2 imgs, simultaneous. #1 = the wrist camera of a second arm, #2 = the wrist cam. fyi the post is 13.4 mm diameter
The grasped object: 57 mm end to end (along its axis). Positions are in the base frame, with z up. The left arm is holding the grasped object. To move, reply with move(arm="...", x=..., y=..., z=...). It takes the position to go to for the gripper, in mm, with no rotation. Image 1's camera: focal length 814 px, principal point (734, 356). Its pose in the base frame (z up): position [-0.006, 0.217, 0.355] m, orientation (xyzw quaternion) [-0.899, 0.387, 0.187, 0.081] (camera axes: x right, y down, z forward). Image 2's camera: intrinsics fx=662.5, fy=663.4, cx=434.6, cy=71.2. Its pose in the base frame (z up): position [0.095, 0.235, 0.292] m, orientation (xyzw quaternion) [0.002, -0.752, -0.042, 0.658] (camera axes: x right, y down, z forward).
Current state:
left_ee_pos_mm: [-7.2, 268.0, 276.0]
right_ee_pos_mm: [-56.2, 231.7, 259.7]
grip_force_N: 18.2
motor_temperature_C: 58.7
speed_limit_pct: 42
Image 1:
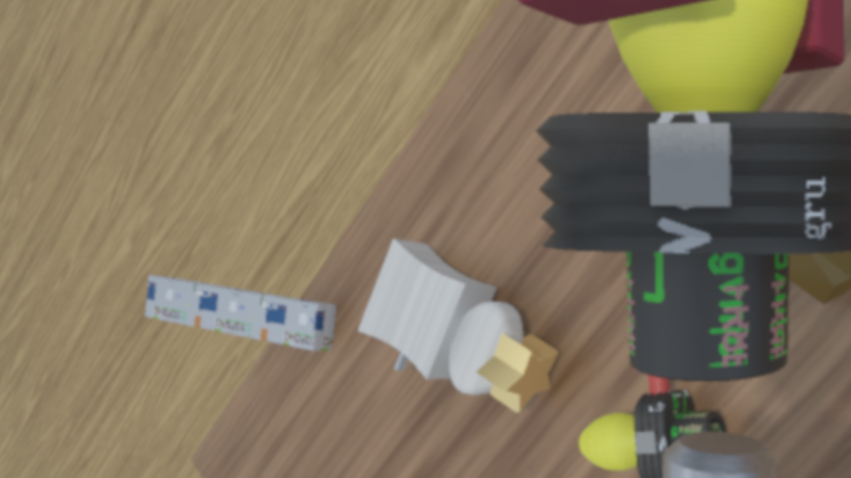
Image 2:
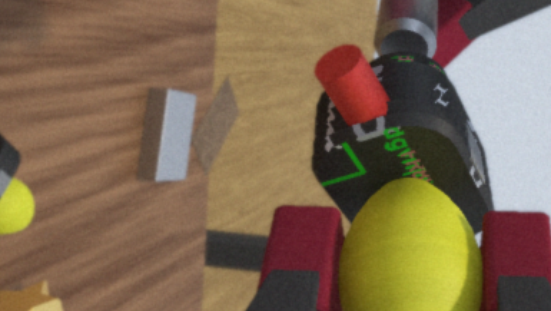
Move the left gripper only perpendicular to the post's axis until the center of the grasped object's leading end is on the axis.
move(arm="left", x=-5.8, y=266.1, z=276.0)
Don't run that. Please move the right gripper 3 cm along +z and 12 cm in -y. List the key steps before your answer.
Now at [-56.2, 231.7, 259.7]
Move by [0.0, -120.0, 30.0]
x: -56.2 + 0.0 = -56.2
y: 231.7 - 120.0 = 111.7
z: 259.7 + 30.0 = 289.7
=> move(arm="right", x=-56.2, y=111.7, z=289.7)
